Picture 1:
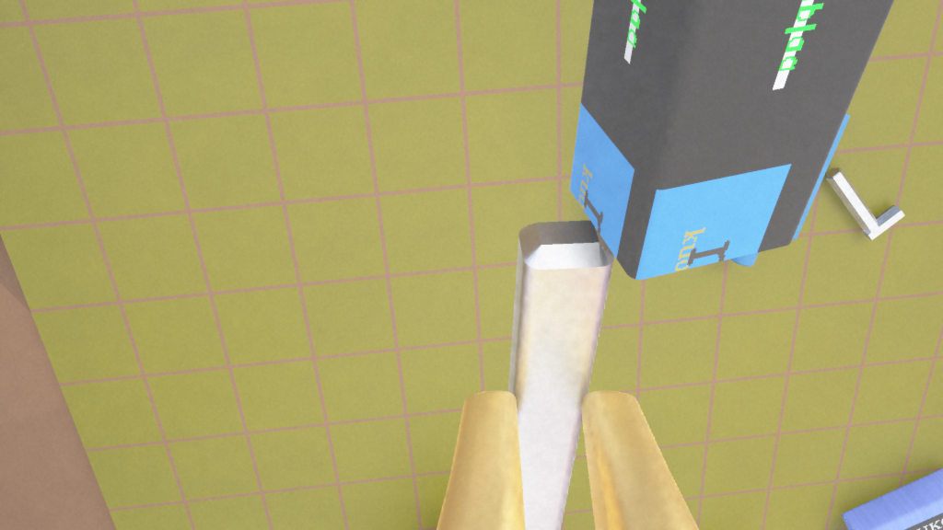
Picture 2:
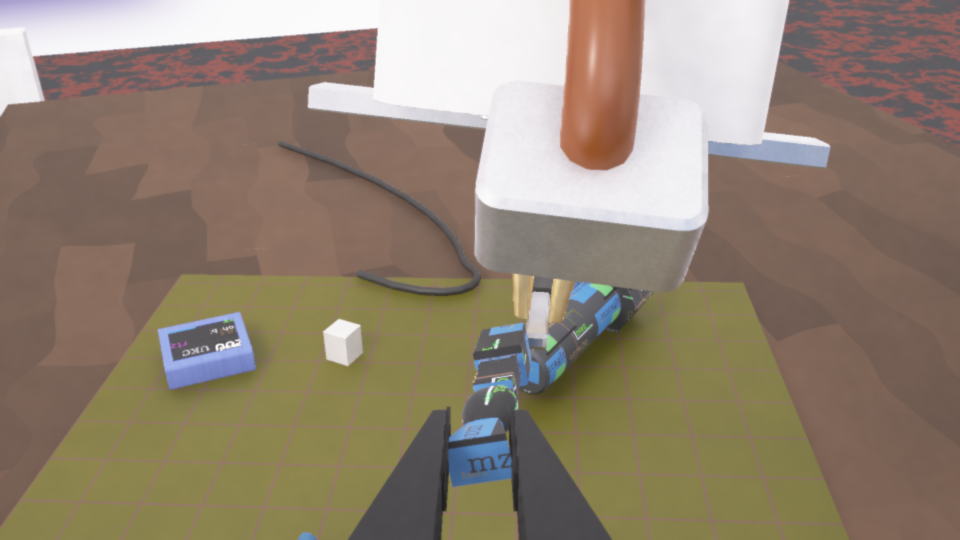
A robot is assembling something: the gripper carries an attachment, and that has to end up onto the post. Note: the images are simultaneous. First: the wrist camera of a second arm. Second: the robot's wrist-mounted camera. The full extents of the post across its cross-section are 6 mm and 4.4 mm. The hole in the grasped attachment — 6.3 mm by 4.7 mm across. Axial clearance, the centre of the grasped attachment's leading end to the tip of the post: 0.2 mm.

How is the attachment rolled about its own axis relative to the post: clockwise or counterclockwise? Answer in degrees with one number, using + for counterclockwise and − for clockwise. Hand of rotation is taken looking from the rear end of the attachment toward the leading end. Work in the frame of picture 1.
14
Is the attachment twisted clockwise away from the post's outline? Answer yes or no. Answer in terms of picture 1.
No
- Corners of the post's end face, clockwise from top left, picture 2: [528, 337], [542, 338], [542, 347], [527, 346]
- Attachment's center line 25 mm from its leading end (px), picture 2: [498, 375]
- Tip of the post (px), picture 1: [567, 232]
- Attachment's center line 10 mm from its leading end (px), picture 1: [711, 80]
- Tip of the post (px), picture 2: [535, 342]
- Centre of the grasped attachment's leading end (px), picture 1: [675, 216]
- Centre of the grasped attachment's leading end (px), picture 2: [506, 344]
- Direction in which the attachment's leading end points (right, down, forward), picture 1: [-0.01, 0.72, 0.69]
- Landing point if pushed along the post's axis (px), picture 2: [506, 344]
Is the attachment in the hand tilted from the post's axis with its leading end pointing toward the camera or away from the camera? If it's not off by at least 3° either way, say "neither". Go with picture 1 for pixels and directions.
neither
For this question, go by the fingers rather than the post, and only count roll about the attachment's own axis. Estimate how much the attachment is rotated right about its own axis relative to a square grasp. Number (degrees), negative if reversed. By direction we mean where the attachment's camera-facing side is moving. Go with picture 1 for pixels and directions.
11
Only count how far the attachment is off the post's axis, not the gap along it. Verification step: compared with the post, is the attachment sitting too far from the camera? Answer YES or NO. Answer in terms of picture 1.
YES
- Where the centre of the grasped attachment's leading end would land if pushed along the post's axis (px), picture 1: [674, 217]
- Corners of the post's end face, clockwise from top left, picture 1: [536, 222], [592, 220], [599, 242], [541, 245]
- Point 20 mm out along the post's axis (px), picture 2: [532, 366]
